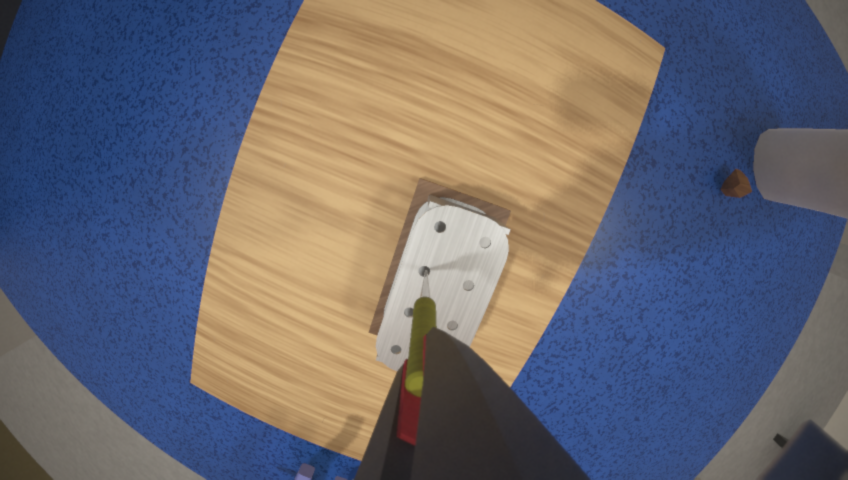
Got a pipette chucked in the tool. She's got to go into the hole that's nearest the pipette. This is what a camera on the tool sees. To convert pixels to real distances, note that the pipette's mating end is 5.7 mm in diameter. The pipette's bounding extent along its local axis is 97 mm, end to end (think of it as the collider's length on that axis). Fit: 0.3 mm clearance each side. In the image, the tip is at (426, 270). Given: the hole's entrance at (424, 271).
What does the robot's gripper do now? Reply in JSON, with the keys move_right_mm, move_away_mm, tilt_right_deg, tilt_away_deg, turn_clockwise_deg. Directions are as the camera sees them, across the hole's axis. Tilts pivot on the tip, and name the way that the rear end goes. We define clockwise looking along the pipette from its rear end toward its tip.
{"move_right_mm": -1.0, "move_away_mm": 0.9, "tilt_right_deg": 1, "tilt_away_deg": -2, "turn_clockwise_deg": 0}
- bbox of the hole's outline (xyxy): [418, 265, 430, 277]
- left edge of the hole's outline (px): (418, 271)
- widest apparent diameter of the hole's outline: 12 px
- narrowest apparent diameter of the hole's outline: 11 px
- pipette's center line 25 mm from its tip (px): (425, 288)
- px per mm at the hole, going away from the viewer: 1.8
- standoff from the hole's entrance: 2 mm
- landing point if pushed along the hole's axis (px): (426, 269)
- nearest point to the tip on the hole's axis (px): (424, 272)
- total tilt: 2°
